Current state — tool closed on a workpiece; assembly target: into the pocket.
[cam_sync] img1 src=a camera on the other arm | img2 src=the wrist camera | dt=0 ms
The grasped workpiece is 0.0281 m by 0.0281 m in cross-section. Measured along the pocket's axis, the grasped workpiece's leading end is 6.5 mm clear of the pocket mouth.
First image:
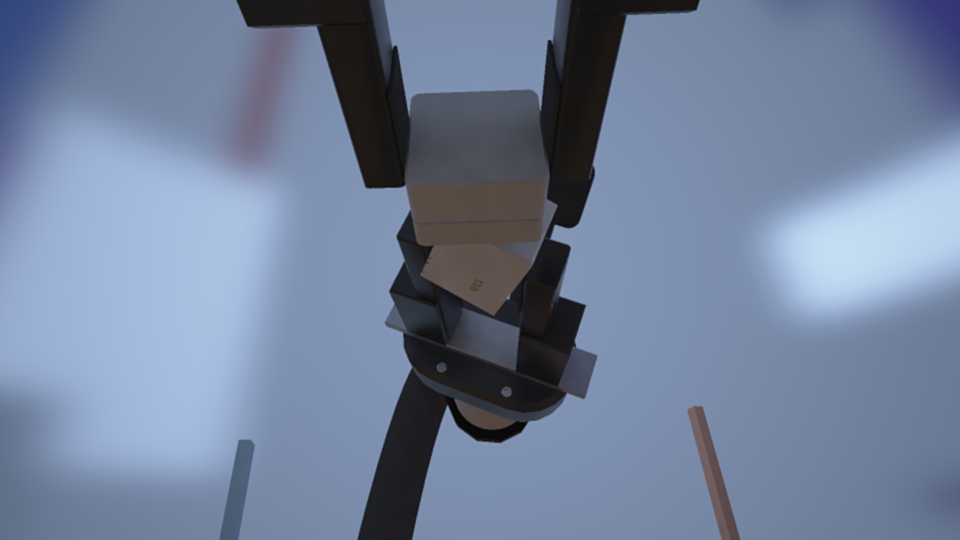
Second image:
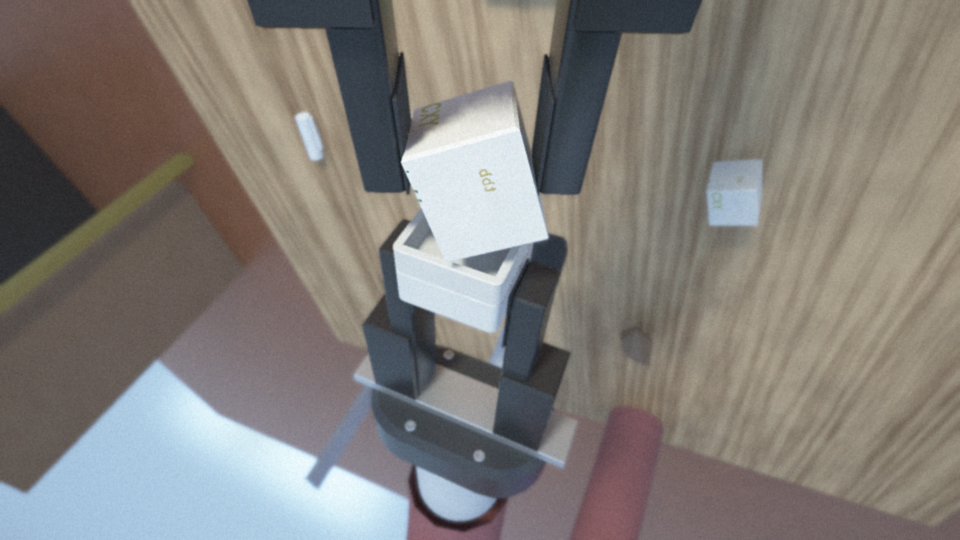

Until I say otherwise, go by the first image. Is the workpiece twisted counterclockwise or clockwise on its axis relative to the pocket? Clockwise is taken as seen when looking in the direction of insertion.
counterclockwise

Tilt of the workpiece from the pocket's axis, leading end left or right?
right

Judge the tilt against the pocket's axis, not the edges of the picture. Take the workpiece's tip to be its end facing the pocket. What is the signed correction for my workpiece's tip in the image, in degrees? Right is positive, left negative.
-20°
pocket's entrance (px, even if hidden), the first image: (477, 197)
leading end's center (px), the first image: (506, 210)
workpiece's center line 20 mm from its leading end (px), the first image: (483, 247)
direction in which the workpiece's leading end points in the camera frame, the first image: [0.33, -0.52, -0.79]
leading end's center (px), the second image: (495, 221)
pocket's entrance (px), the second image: (468, 228)
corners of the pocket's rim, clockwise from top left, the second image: (445, 186), (529, 212), (495, 276), (402, 244)
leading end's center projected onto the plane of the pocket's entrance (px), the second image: (494, 237)
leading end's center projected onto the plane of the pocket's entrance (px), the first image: (506, 195)

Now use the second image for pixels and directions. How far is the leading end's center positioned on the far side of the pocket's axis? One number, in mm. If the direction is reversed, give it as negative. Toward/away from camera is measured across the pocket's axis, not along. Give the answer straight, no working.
-3

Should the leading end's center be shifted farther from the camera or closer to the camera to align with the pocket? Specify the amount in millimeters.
3 mm farther
